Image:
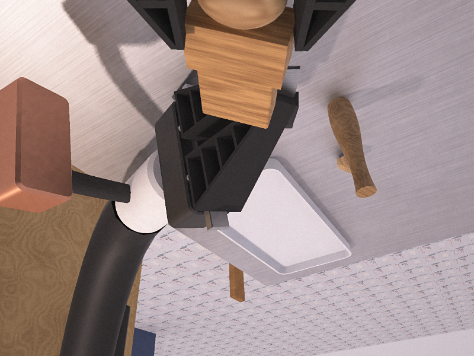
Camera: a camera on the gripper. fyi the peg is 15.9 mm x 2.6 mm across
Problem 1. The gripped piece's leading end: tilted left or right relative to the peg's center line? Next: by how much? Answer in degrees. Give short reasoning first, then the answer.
Leading end at (239, 108)
30 mm back along its center line: (239, 49)
If it were straight, that would be at (233, 79)
The difference has a component of 5.9 px right
At about 3.17 px/mm, that's 5.9 / 3.17 = 1.9 mm
Its back end leans asin(1.9 / 30) = 4° that way, so its leading end points left
So: Left, 4 deg
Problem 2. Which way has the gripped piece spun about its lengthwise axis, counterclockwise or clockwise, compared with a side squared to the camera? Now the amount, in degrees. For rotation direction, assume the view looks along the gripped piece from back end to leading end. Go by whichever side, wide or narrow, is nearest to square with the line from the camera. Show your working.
Across its leading end, its midline runs from (207, 100) to (271, 116)
Square to the camera, that would run from (205, 108) to (272, 108)
So it's rolled about 16° clockwise
So: Clockwise, 16 deg
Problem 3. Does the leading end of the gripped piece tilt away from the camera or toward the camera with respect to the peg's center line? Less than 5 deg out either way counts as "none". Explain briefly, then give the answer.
Leading end at (239, 108)
30 mm back along its center line: (239, 49)
If it were straight, that would be at (233, 79)
The difference has a component of 32.4 px away from the camera
At about 3.05 px/mm, that's 32.4 / 3.05 = 10.6 mm
Its back end leans asin(10.6 / 30) = 21° that way, so its leading end points toward the camera
So: Toward
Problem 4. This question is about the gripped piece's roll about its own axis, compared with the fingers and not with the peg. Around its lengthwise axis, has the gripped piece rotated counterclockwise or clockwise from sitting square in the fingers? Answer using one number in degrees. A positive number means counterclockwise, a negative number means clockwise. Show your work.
Across its leading end, its midline runs from (207, 100) to (271, 116)
Square in the fingers, that would run from (205, 108) to (272, 108)
So it's rolled about 16° clockwise
So: -16
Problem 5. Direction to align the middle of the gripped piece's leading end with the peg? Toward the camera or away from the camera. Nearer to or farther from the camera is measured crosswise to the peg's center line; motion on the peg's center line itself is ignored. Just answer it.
Away
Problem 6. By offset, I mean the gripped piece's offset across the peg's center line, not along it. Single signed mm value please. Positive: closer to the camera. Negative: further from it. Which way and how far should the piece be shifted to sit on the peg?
-17.4
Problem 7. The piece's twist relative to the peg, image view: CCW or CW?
CW
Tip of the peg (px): (281, 67)
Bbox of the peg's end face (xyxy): [263, 65, 299, 69]
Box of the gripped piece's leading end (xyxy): [201, 88, 275, 129]
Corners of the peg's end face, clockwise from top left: (263, 66), (299, 65), (299, 69), (263, 69)
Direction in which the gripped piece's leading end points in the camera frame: [0.00, 0.46, 0.89]
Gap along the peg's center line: 2.8 mm
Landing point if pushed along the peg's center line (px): (239, 110)
